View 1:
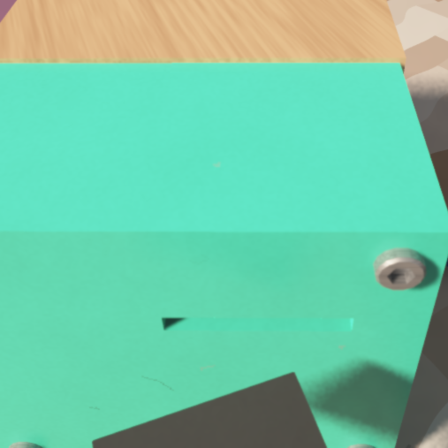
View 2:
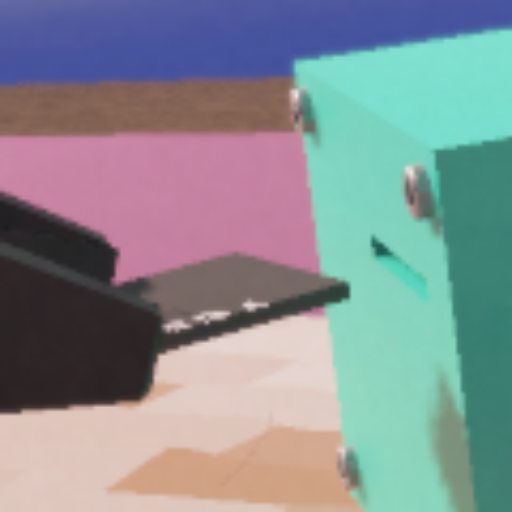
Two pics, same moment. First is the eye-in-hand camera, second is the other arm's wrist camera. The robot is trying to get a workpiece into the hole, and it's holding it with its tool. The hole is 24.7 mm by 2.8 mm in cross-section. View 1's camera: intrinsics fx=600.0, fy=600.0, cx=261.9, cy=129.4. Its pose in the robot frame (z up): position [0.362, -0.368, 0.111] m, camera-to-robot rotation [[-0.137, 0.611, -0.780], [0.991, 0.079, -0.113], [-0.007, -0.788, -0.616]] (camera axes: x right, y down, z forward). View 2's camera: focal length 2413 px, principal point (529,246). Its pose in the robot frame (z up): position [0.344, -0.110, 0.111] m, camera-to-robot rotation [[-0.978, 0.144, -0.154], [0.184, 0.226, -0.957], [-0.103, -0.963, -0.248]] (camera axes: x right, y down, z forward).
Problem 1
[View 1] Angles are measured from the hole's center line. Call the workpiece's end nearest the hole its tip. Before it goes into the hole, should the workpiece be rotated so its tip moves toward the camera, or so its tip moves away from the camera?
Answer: It should be rotated so its tip moves toward the camera.

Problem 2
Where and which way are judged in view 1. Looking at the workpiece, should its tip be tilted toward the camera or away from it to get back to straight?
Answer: toward

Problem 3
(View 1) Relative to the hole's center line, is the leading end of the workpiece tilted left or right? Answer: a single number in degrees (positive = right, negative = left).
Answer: -20

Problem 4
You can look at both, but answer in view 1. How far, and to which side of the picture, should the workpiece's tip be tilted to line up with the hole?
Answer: 20° to the right

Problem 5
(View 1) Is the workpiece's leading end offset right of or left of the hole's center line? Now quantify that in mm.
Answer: left, 6.7 mm

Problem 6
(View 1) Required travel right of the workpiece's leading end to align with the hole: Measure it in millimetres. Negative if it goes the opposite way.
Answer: 6.7

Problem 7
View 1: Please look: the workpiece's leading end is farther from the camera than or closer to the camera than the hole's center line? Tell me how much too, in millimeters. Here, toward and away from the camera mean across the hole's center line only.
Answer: farther, 0.8 mm

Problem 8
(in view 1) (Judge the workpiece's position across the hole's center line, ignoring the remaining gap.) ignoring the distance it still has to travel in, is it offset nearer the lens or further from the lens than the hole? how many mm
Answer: further from the lens, 0.8 mm
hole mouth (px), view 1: (257,324)
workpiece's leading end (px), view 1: (198,408)
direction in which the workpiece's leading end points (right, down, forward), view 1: [-0.34, -0.57, 0.75]
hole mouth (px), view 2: (398,267)
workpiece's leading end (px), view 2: (292,274)
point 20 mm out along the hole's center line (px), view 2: (226,299)
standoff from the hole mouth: 11.0 mm
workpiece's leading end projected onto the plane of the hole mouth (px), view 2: (384,257)
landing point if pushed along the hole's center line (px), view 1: (206,325)

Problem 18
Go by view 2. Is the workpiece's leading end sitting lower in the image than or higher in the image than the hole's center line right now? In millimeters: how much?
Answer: higher, 1.4 mm
